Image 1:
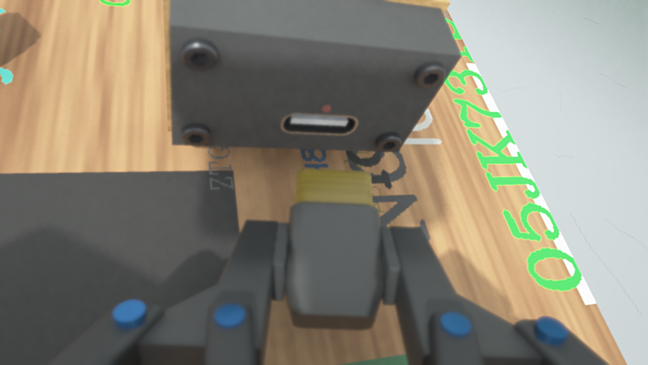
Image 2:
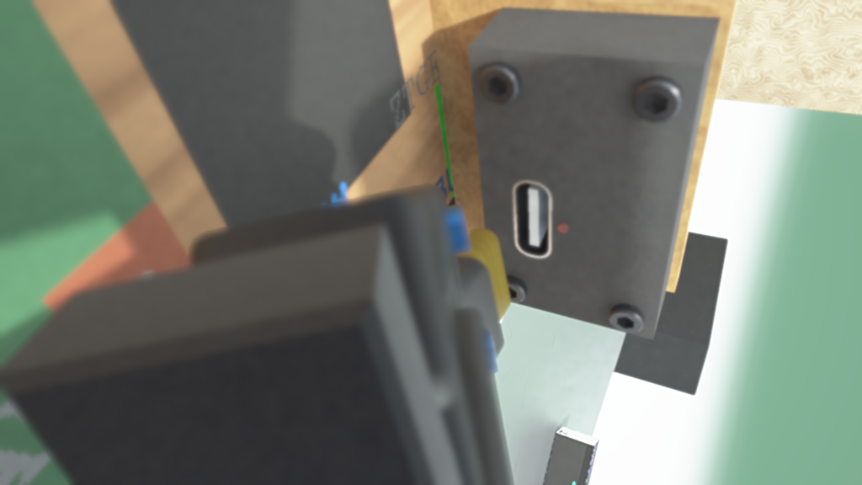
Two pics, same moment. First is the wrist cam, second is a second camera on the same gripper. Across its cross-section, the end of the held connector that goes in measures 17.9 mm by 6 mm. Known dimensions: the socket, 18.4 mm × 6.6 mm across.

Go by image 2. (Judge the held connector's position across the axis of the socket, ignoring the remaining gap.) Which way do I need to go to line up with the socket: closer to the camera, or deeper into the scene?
Closer to the camera.
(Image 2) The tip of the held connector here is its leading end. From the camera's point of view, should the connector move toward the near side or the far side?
Toward the near side.
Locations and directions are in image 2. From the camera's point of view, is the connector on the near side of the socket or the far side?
The far side.
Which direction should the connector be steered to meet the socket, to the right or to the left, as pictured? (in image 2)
It should be steered to the right.
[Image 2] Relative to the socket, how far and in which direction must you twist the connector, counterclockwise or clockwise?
Twist it 11° clockwise.
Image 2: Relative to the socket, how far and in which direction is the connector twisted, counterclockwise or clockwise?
It's twisted 11° counterclockwise.
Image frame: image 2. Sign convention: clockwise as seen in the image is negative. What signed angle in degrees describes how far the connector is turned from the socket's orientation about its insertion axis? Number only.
11
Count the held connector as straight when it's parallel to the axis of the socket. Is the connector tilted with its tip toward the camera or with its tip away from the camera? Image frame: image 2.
It's tilted 9° with its tip away from the camera.
